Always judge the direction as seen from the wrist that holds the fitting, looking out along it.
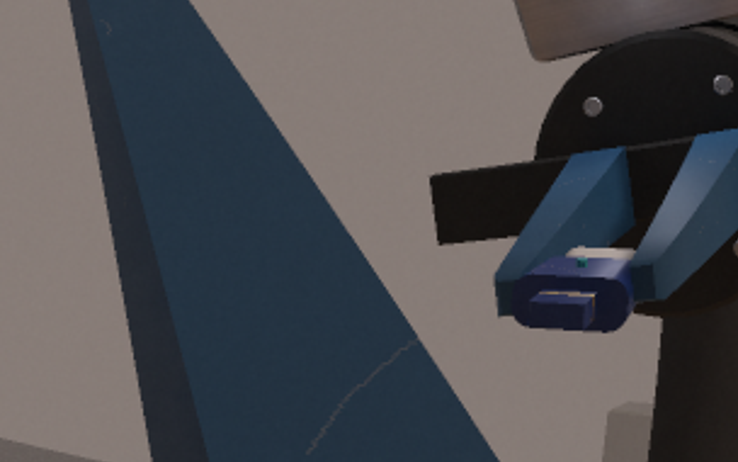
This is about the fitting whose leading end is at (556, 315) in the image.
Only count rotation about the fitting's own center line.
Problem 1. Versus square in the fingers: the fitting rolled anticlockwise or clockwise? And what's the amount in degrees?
anticlockwise, 9°
